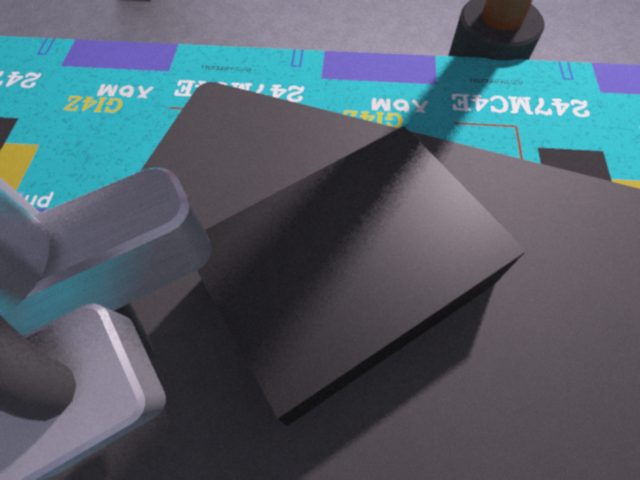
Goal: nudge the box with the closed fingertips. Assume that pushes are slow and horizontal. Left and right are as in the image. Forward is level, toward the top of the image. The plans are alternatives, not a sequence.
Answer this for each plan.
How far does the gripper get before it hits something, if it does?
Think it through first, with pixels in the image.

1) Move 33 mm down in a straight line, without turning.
Path of the gripper's tip: (140, 357) to (160, 368)
Height above the table: 57 mm to 23 mm
Nothing is in the way.
Answer: All the way

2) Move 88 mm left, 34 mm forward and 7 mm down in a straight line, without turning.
Path of the gripper's tip: (140, 357) to (22, 307)
Height above the table: 57 mm to 50 mm
Nothing is in the way.
Answer: All the way

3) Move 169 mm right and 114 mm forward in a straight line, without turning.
Path of the gripper's tip: (140, 357) to (402, 197)
Height above the table: 57 mm to 57 mm
After 45 mm, a finger hits the box at (215, 302).
Answer: About 45 mm

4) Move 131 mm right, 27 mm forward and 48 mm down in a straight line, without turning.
Path of the gripper's tip: (140, 357) to (350, 333)
Height above the table: 57 mm to 9 mm
After 46 mm, a finger hits the box at (225, 322).
Answer: About 46 mm

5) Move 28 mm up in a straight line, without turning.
Path of the gripper's tip: (140, 357) to (120, 345)
Height above the table: 57 mm to 85 mm
Nothing is in the way.
Answer: All the way
